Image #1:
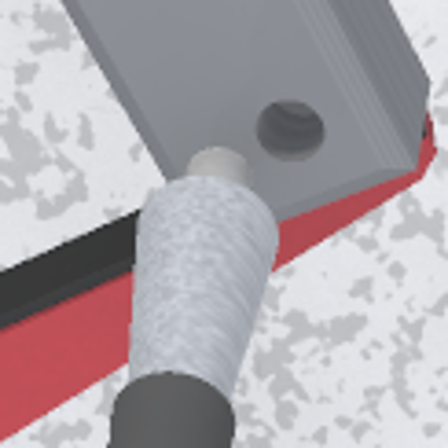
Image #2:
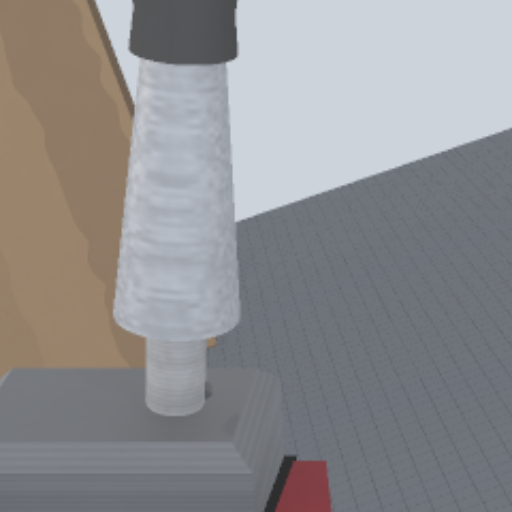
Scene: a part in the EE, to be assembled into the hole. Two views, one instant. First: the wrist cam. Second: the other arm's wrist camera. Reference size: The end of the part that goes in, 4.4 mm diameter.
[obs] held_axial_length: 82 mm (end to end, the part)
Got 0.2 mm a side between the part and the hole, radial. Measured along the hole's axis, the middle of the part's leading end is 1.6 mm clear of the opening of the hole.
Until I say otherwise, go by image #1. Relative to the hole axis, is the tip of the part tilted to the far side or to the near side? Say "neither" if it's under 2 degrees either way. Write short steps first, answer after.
If it were straight, the part would be seen about 29° from end-on
It's seen about 33° from end-on
Its back end leans 33 - 29 = 4° to the far side, so its tip points to the near side
So: Near side

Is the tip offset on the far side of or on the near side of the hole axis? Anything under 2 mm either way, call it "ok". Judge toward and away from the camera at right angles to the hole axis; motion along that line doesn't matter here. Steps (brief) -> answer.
Image #1: tip at (219, 173), hole at (290, 131)
Image #2: tip at (175, 403), hole at (185, 391)
Let g be the gap along the axis, d the offset away from image #1's camera, and s the offset to the right in image #1
s ≈ -3.8 mm
In image #1 it looks 4.0 mm out along the axis: 0.46 g + 0.89 d + 0.02 s = 4.0
In image #2 it looks -0.8 mm out along the axis: 0.9 g - 0.35 d + 0.25 s = -0.8
Solving: g = 1.6 mm, d = 3.7 mm
So: Far side

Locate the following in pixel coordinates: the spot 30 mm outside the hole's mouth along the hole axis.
(230, 358)

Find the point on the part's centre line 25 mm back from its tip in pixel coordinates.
(178, 397)

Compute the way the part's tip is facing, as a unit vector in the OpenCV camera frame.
[-0.05, -0.62, 0.79]

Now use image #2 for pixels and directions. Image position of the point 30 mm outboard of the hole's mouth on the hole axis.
(152, 14)

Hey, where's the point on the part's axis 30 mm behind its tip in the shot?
(184, 11)

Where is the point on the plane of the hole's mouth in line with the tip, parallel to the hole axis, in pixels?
(176, 422)

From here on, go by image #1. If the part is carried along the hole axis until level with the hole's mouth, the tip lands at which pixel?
(222, 162)

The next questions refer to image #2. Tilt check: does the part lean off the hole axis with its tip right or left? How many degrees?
Left, 6 degrees

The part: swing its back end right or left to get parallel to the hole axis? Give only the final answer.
Left
